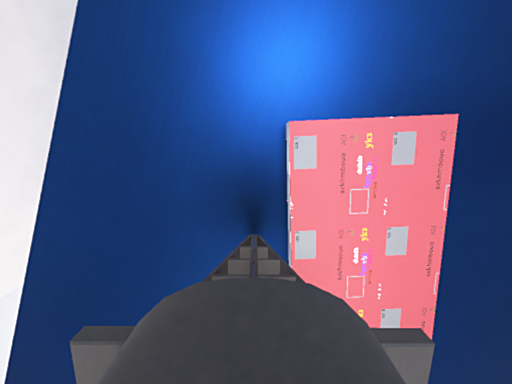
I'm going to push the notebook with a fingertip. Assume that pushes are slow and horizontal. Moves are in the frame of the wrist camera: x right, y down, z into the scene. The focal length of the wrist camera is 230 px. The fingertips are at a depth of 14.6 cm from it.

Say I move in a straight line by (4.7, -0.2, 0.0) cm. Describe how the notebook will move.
It slides along with almost no turn.

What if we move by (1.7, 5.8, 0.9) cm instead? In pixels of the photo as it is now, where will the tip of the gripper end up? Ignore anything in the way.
(279, 323)
